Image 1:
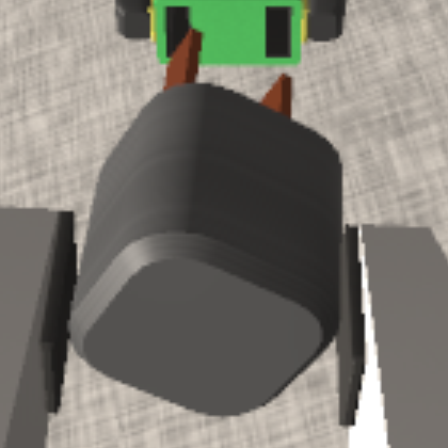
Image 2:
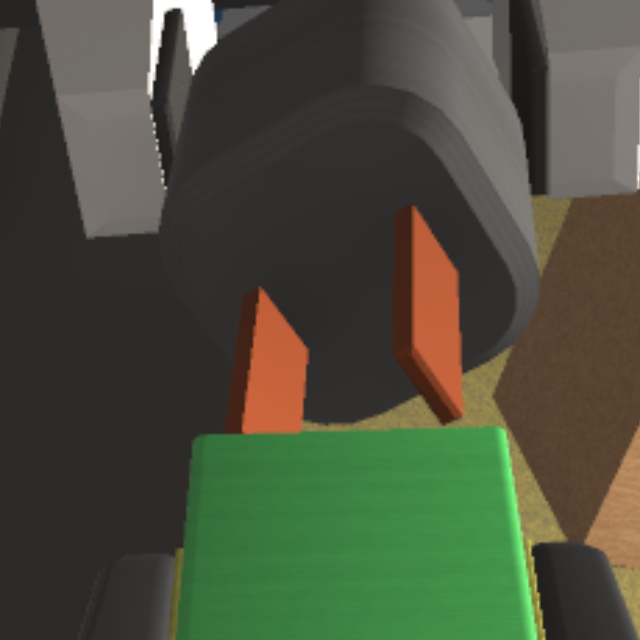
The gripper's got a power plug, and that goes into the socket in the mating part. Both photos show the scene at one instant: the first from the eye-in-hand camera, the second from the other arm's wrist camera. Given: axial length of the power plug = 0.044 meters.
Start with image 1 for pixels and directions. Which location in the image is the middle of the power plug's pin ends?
[230, 68]
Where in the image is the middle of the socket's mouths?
[228, 32]
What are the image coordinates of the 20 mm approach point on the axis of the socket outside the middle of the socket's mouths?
[224, 137]
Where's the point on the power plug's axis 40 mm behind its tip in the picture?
[204, 312]
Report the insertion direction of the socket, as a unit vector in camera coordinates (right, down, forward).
[0.01, -0.71, 0.71]
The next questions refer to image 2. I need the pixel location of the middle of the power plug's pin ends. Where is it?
[341, 432]
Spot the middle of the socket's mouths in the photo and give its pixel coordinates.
[351, 501]
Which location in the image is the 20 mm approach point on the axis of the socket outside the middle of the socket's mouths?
[346, 323]
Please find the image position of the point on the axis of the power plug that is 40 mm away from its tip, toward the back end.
[356, 142]
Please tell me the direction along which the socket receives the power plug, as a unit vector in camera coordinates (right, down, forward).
[0.02, 0.68, -0.73]
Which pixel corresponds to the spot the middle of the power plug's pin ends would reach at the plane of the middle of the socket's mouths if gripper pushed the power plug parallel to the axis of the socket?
[343, 501]
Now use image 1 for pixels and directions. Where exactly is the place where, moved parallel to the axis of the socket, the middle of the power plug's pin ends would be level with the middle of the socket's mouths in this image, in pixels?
[232, 32]
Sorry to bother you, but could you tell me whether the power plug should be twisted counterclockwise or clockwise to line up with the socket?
Counterclockwise
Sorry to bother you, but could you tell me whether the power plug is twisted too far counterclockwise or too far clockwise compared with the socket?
Clockwise
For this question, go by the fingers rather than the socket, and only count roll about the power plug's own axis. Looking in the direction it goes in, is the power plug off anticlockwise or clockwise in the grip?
clockwise
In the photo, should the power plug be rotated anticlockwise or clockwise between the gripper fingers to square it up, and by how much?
It should be rotated 27.2° anticlockwise between the fingers.
